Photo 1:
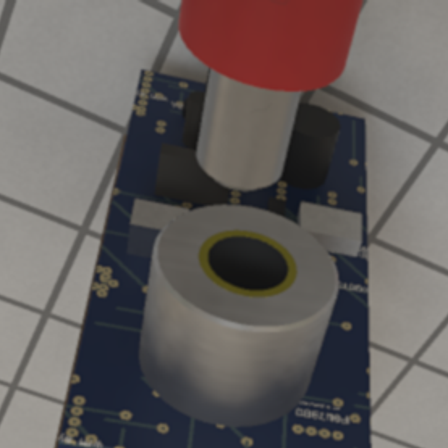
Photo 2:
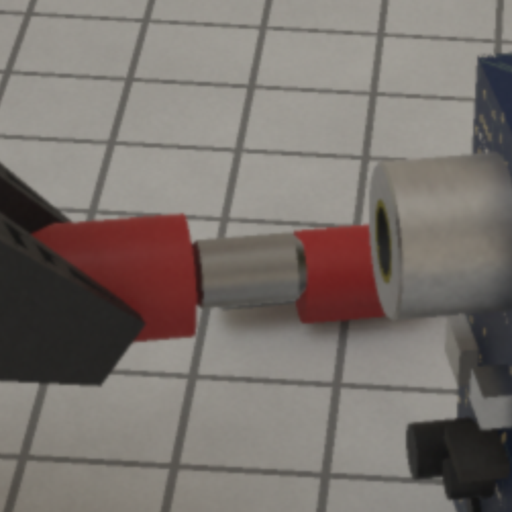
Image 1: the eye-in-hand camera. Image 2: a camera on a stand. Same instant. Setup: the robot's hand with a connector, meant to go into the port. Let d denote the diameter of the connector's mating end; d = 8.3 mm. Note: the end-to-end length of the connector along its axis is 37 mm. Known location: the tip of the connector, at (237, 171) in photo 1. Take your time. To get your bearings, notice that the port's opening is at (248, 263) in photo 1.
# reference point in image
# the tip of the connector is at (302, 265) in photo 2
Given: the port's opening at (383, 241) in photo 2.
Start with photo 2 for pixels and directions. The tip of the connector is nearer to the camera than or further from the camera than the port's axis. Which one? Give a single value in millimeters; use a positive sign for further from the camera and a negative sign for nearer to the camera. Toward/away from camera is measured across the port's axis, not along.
-2.1
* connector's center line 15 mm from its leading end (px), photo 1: (265, 31)
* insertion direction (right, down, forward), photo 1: [-0.25, 0.62, 0.75]
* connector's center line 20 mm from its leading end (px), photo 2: (138, 279)
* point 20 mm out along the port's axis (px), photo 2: (222, 254)
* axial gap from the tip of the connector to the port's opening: 10.6 mm
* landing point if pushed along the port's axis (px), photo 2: (388, 258)
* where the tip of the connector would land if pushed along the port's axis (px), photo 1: (221, 254)
